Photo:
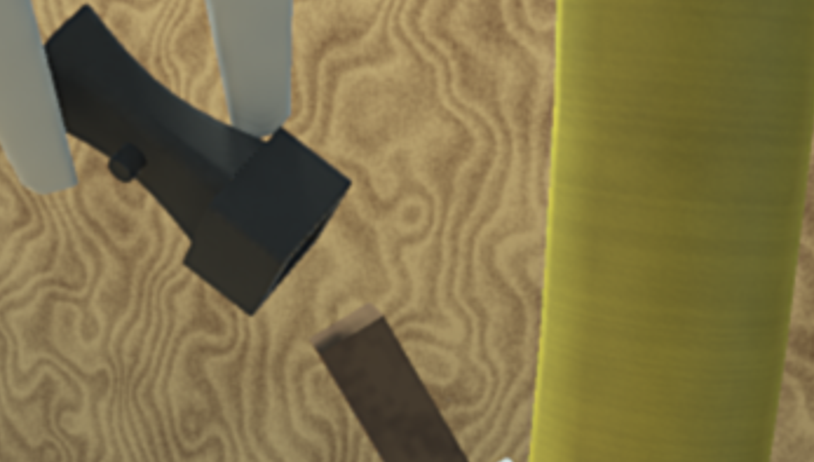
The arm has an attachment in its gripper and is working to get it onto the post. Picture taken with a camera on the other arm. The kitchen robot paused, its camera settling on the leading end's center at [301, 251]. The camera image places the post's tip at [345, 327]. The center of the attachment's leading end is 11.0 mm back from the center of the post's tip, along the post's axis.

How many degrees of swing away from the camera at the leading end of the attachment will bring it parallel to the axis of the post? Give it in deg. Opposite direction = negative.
17
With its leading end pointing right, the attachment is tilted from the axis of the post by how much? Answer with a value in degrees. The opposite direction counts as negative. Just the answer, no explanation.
21
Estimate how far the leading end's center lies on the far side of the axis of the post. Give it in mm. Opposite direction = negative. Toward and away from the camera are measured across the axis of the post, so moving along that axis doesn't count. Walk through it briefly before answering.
Leading end at [301, 251], post at [345, 327]
Gap along the axis ≈ 11.0 mm
Pushed straight on, it lands at [348, 330]
Its miss has a component of 5.0 px toward the camera
Scale that way ≈ 2.22 px/mm
Offset = 5.0 / 2.22 = 2.3 mm
Answer: -2.3
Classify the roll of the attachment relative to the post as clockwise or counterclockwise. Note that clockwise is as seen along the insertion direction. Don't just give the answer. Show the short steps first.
Across its leading end, its midline runs from [265, 293] to [336, 210]
Matched to the post, that would run from [262, 301] to [341, 200]
So it's rolled about 31° counterclockwise
Answer: Counterclockwise
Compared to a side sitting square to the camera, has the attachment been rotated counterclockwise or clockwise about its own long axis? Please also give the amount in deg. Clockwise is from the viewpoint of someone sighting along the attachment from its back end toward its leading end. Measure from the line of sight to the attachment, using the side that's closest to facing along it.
Counterclockwise, 32°
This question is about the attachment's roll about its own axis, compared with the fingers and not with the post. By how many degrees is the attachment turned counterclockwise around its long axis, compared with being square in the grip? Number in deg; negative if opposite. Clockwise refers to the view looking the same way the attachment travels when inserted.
19
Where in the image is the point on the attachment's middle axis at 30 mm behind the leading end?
[97, 92]
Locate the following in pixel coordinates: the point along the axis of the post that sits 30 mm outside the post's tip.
[214, 106]
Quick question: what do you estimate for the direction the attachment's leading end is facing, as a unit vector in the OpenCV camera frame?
[0.78, 0.62, -0.07]
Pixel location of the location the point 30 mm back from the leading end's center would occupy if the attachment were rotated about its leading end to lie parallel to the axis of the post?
[165, 20]
